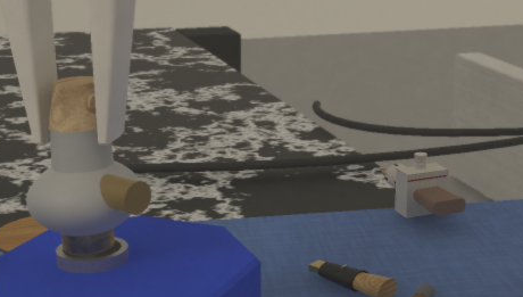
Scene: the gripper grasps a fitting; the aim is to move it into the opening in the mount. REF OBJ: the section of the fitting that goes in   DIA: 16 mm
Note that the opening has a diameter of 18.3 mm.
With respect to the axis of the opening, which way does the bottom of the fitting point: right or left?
Right
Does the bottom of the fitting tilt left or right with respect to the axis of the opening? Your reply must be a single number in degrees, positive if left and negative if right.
-3
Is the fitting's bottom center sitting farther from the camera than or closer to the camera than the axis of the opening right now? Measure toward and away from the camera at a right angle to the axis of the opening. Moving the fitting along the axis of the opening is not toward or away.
Closer
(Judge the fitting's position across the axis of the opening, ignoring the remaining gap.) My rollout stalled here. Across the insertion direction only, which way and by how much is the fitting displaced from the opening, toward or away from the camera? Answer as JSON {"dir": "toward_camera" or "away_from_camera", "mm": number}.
{"dir": "toward_camera", "mm": 2.2}
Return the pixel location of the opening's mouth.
(92, 247)
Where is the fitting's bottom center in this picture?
(89, 246)
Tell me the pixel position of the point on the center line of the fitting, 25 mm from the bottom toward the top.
(83, 172)
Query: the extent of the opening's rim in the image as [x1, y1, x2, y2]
[62, 237, 121, 258]
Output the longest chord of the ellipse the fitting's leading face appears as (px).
50
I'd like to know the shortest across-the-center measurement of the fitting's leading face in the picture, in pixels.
16
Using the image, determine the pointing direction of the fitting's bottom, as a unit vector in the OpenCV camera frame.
[0.01, 0.98, 0.18]
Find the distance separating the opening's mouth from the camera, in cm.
37.5 cm
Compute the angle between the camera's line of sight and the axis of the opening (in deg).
69
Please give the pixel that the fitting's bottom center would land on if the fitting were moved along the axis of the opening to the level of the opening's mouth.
(89, 250)
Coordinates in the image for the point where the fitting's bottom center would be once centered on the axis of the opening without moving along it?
(92, 243)
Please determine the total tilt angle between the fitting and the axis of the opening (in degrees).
3
